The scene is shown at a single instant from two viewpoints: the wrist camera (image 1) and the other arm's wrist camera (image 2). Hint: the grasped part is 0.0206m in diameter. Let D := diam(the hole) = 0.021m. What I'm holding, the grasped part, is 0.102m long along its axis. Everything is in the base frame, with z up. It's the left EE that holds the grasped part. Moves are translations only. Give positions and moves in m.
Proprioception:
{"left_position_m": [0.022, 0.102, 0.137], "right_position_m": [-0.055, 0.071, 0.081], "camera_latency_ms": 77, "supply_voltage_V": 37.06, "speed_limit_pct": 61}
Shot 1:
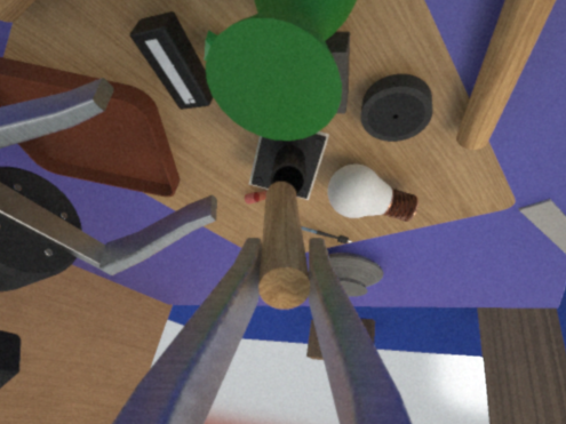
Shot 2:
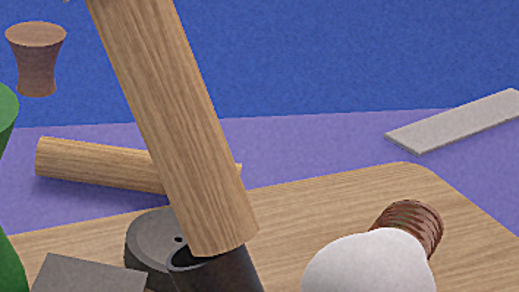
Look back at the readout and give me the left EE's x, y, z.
[0.022, 0.102, 0.137]
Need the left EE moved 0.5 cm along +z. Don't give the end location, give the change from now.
[0.000, 0.000, 0.005]
